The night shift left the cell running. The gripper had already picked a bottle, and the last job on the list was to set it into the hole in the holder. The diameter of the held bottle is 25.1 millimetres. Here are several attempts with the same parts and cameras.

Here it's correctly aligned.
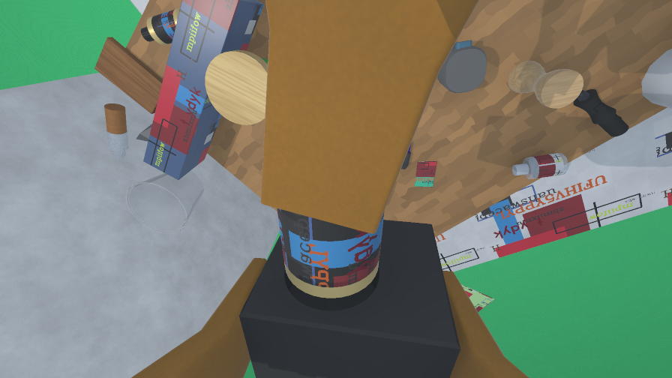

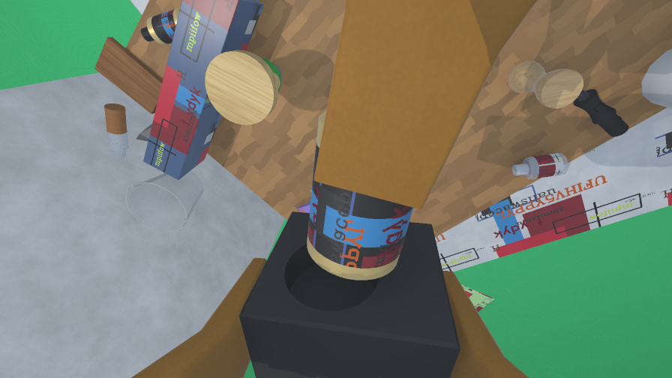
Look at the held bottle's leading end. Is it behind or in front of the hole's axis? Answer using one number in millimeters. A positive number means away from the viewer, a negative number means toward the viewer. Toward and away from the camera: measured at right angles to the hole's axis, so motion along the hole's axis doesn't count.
2.6

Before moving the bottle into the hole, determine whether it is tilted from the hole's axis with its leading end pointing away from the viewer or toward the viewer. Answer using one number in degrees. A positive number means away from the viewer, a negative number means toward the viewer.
-4

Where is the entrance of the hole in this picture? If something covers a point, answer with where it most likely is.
(332, 269)

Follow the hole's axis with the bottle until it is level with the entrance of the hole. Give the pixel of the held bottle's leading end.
(351, 262)

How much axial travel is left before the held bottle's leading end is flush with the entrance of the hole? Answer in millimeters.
4.1 mm

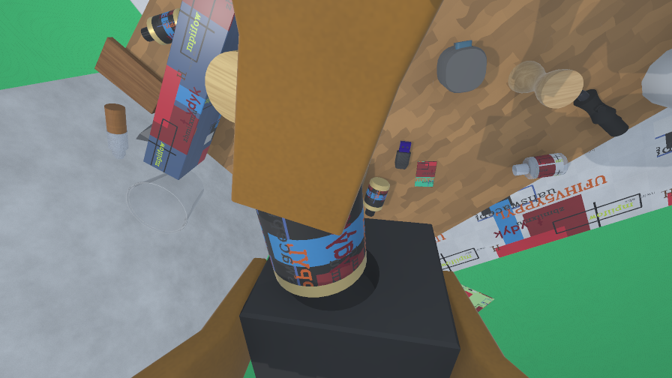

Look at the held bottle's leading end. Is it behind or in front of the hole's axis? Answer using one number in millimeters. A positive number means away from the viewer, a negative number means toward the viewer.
0.6

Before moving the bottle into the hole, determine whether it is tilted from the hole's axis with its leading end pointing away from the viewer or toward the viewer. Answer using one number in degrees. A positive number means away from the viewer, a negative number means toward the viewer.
-2

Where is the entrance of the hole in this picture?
(332, 269)

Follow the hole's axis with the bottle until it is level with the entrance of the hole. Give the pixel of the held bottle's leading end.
(321, 268)

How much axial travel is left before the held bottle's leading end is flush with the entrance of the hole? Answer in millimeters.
1.2 mm

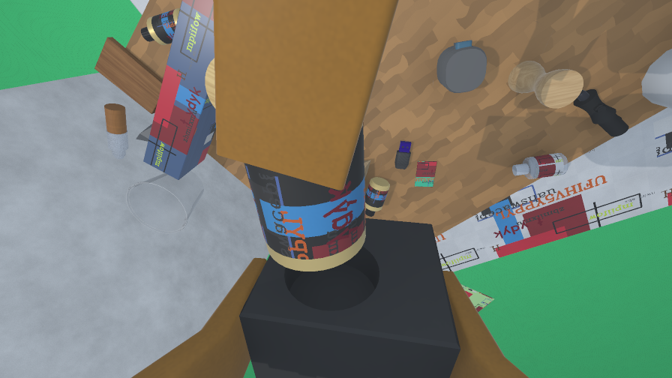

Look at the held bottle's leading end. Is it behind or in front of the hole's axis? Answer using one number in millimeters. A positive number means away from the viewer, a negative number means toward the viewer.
0.4

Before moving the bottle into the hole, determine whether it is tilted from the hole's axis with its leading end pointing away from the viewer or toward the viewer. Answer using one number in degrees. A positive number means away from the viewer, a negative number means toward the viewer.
0

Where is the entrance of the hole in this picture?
(332, 269)

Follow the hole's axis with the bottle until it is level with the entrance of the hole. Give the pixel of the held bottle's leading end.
(318, 268)

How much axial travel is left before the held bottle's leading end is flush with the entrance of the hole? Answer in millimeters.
10.4 mm

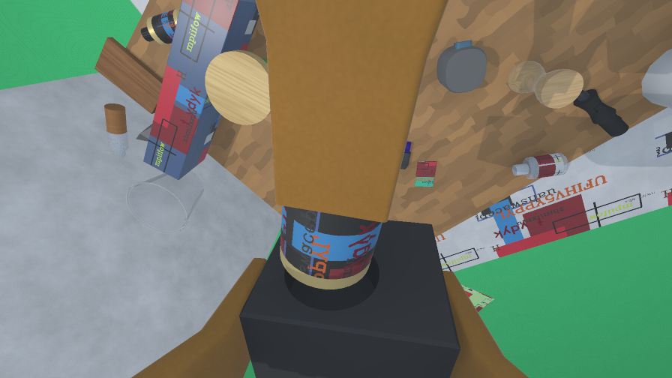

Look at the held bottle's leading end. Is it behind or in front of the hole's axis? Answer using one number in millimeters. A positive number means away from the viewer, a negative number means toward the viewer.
3.0

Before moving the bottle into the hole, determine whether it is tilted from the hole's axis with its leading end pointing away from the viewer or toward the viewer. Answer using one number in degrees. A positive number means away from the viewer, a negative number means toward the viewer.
2

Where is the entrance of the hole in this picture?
(332, 269)

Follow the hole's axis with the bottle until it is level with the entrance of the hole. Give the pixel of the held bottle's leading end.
(324, 261)

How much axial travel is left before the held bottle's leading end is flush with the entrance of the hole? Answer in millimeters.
1.8 mm

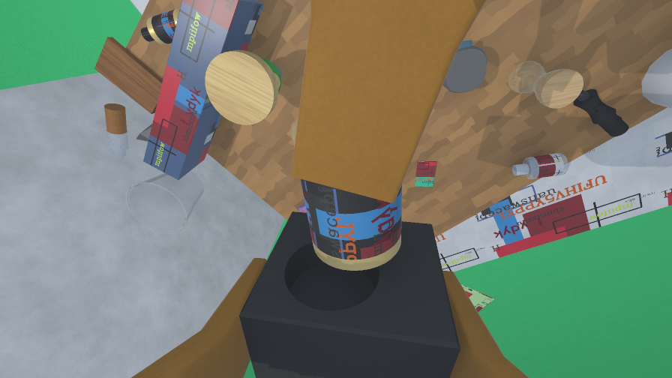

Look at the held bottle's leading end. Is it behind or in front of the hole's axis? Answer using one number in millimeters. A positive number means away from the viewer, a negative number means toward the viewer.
6.9

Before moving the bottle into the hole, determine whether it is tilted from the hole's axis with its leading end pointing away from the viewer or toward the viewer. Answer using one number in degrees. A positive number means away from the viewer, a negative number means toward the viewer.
-1

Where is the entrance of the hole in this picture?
(332, 269)

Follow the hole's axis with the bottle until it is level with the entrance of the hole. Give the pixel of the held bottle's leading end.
(356, 252)

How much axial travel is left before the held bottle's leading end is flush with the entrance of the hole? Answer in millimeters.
3.4 mm

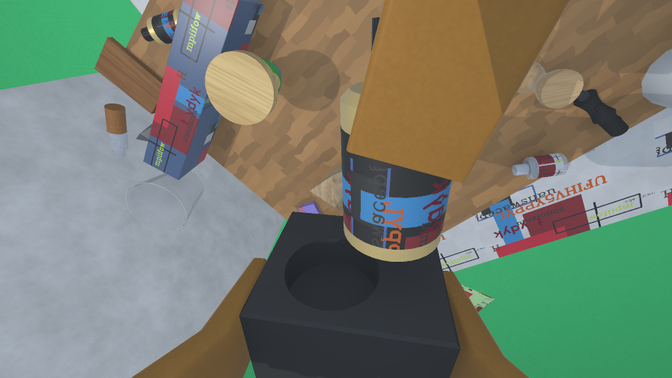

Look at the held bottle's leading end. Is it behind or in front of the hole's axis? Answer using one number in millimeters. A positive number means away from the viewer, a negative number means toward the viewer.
5.2

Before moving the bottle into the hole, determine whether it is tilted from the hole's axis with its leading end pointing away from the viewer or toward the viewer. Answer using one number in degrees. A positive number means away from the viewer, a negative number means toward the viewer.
0

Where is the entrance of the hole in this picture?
(332, 269)

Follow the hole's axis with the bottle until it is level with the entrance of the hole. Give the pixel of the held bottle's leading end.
(387, 260)

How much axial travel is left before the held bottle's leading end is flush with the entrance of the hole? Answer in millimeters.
9.8 mm

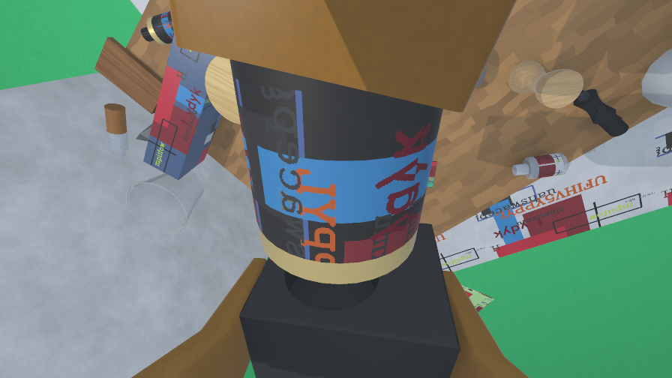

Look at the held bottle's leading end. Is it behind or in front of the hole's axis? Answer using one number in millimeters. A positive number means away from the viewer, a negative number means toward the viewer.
-18.3

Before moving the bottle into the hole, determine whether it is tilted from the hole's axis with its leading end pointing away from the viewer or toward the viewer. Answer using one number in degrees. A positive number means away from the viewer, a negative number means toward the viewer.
0

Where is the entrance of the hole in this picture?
(332, 269)

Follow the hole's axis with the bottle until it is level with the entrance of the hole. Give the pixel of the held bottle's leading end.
(337, 332)

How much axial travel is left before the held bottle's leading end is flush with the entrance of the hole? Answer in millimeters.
27.9 mm
